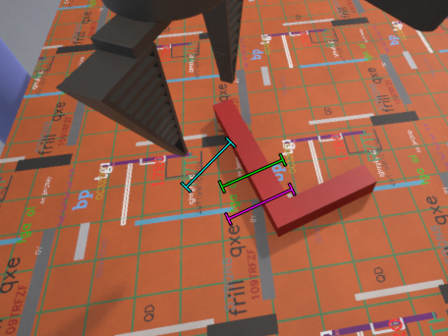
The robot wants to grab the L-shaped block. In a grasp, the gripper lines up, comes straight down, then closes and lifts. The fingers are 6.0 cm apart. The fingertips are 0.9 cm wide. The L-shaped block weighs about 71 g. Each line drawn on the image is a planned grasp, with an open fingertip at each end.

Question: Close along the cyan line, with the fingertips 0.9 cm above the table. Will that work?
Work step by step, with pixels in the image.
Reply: Open fingertips: (185, 187) and (230, 142)
Way in: a finger hits the L-shaped block at (233, 138).
Answer: No.
